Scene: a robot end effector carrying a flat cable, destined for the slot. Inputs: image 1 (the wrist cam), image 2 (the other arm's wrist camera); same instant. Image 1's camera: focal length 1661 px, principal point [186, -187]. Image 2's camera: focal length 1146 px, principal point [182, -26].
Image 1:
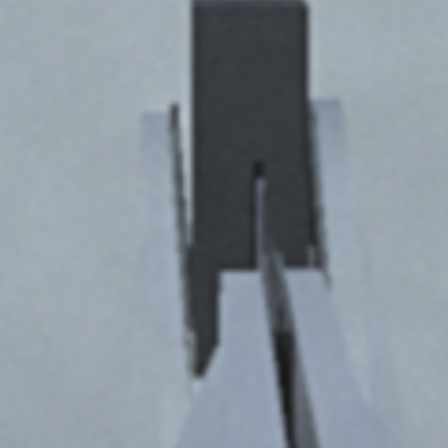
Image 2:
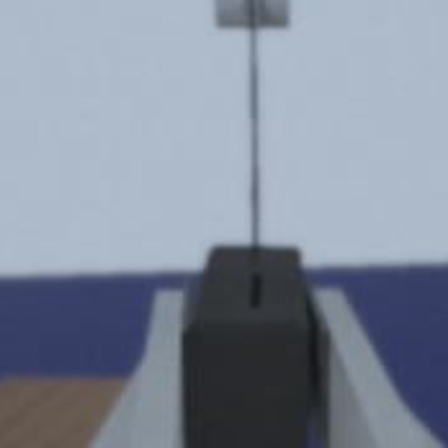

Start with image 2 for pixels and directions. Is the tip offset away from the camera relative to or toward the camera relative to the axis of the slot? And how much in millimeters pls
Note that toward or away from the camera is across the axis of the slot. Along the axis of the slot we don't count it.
0.0 mm
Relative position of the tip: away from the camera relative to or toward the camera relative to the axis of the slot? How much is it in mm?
0.0 mm
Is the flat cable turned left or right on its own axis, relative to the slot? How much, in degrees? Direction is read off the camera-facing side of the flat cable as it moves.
0°
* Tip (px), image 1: [259, 249]
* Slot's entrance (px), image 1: [258, 239]
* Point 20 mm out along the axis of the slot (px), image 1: [264, 283]
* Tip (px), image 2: [255, 251]
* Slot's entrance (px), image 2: [256, 288]
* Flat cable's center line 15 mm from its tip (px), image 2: [254, 140]
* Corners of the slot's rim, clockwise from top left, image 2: [252, 271], [262, 271], [260, 307], [248, 307]
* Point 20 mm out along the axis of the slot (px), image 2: [254, 139]
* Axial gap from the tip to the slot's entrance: 4.9 mm
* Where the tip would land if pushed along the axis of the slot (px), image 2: [256, 288]
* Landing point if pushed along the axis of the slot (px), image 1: [258, 239]
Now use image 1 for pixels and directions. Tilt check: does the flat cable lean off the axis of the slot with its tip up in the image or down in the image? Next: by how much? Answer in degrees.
0°
